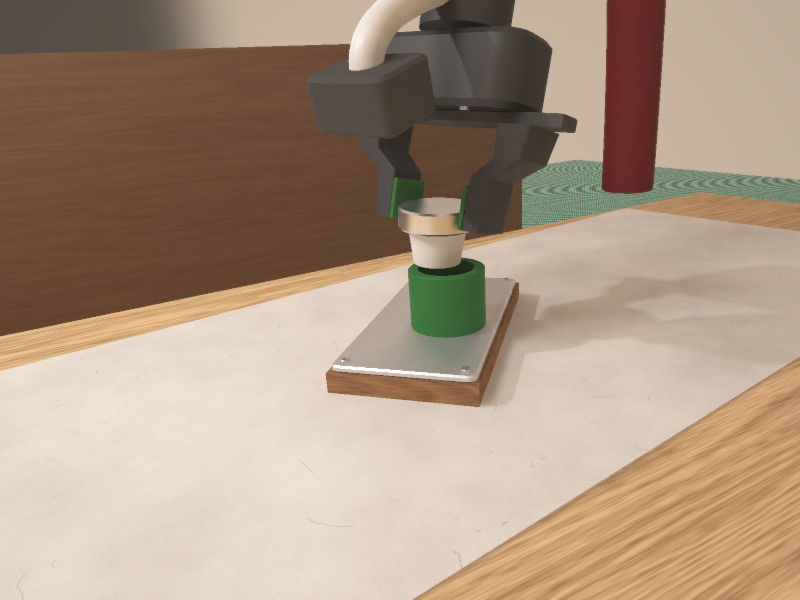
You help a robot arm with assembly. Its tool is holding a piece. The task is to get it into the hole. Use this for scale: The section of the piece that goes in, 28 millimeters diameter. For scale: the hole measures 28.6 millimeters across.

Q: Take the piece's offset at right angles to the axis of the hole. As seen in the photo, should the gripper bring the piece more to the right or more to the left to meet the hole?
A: It should bring it more to the right.
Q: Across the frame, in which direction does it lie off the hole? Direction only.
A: left
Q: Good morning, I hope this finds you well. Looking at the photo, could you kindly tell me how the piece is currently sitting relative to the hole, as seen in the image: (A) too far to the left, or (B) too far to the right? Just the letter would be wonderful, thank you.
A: A
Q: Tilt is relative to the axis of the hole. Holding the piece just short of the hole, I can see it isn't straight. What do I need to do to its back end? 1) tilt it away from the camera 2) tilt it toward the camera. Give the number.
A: 1
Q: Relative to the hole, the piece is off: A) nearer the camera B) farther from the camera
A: B
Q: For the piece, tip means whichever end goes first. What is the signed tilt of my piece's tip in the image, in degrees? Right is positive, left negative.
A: -3°
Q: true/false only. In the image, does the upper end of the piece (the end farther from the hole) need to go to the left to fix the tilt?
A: true
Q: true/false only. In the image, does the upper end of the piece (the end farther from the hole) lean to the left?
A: false
